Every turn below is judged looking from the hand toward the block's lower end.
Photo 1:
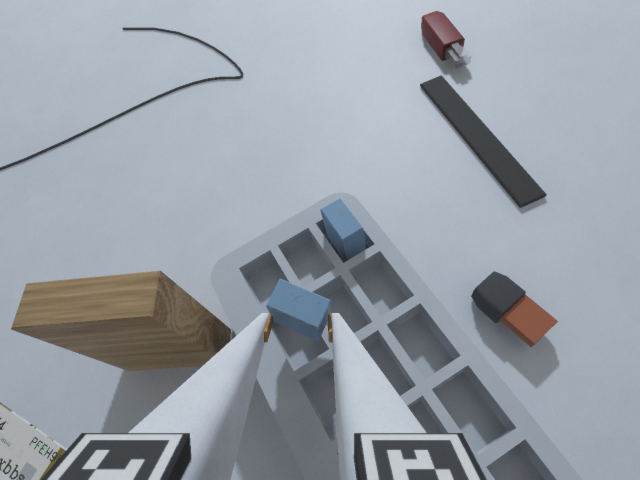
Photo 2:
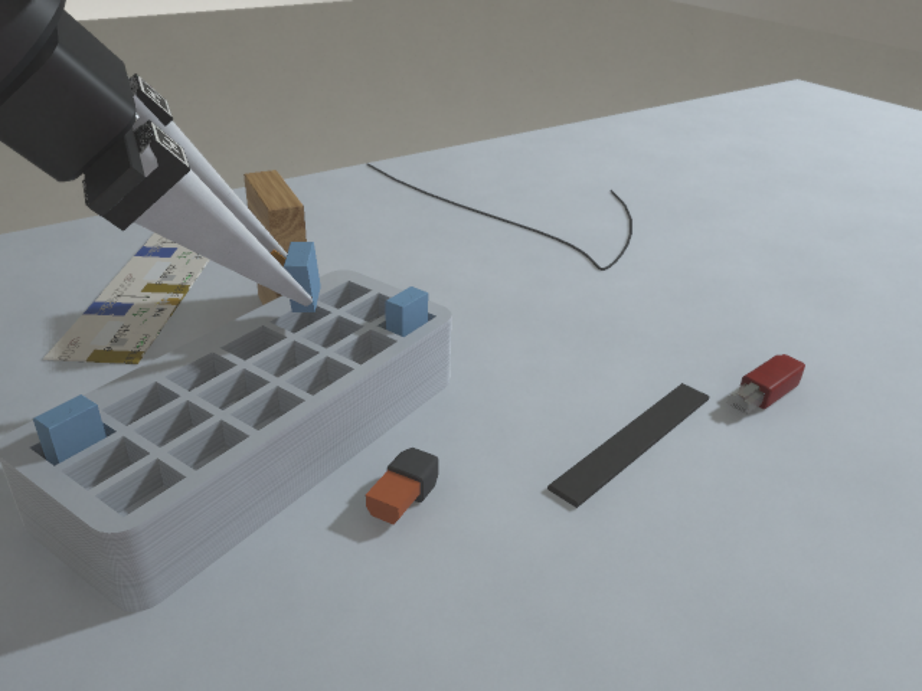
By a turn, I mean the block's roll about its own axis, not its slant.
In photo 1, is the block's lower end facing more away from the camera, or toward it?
Away
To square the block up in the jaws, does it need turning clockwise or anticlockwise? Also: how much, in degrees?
Anticlockwise, 24 degrees
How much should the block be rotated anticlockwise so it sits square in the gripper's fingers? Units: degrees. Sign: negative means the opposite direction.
24
